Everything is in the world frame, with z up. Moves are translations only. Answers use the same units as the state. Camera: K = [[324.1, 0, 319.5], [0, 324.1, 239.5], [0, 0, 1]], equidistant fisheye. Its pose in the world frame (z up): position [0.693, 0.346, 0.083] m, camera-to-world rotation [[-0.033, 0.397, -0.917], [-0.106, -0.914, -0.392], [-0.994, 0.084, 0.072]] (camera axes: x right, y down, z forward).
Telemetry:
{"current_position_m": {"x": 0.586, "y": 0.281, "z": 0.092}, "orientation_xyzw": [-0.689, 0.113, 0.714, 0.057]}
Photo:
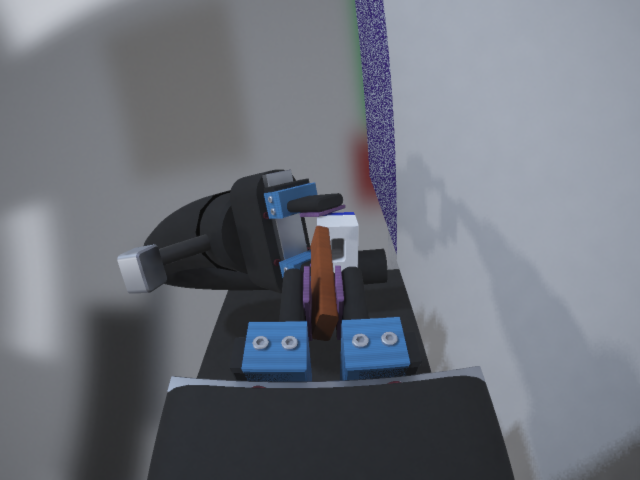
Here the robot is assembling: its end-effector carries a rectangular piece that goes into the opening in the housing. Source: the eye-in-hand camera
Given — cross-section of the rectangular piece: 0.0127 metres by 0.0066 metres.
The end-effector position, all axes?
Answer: {"x": 0.586, "y": 0.281, "z": 0.092}
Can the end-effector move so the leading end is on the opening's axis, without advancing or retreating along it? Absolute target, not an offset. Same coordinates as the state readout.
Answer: {"x": 0.586, "y": 0.268, "z": 0.083}
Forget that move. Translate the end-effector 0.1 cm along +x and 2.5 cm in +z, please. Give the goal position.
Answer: {"x": 0.587, "y": 0.281, "z": 0.117}
